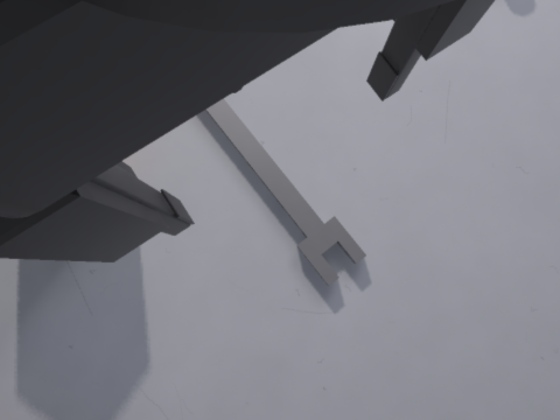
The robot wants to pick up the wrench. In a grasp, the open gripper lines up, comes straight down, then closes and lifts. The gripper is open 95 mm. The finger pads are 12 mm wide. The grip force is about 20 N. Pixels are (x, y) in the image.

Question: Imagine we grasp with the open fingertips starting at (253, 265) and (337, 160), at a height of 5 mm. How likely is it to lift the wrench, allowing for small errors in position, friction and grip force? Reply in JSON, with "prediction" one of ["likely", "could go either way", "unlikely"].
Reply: {"prediction": "likely"}
